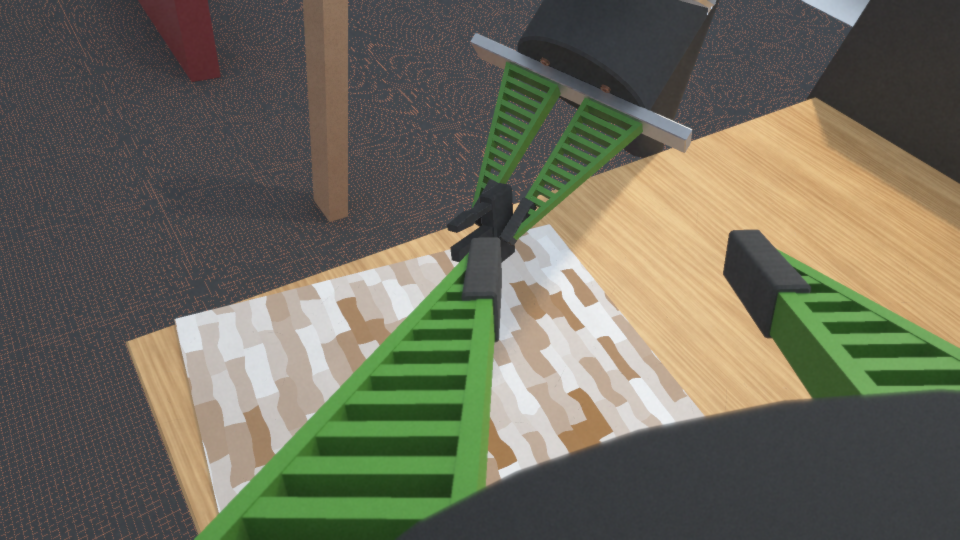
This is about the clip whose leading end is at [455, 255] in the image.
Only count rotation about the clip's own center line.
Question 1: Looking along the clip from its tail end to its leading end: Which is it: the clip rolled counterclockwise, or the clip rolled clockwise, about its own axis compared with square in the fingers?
Clockwise
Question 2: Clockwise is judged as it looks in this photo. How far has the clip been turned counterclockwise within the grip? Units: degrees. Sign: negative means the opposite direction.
+18
